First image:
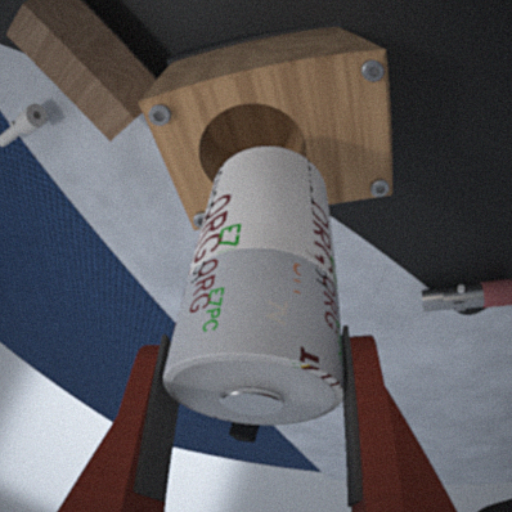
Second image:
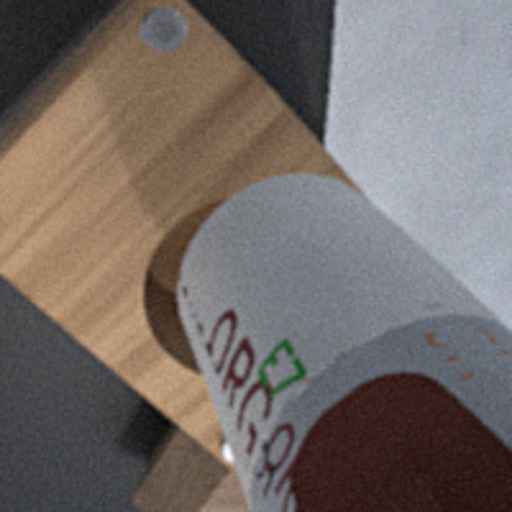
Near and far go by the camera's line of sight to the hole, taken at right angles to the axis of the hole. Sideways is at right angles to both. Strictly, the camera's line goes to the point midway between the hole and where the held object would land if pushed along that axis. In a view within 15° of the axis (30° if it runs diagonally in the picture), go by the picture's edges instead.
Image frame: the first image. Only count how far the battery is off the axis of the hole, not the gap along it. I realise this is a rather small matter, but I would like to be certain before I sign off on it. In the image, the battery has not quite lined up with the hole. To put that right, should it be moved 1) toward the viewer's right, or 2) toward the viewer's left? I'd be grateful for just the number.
2
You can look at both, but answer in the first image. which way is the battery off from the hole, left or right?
right
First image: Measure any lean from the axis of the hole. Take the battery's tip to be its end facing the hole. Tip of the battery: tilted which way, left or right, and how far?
6° to the right
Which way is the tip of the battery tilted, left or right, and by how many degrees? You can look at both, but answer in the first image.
Right, 6 degrees
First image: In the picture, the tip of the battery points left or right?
right
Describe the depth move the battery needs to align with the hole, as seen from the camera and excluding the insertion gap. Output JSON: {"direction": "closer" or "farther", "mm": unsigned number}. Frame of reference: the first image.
{"direction": "closer", "mm": 7.7}
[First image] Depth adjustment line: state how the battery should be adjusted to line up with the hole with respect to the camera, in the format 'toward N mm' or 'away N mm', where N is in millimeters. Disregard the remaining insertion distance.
toward 7.7 mm
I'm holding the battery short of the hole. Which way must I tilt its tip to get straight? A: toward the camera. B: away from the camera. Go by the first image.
B
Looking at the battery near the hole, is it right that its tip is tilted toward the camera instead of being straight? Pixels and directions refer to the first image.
Yes
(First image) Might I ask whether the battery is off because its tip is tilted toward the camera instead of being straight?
Yes
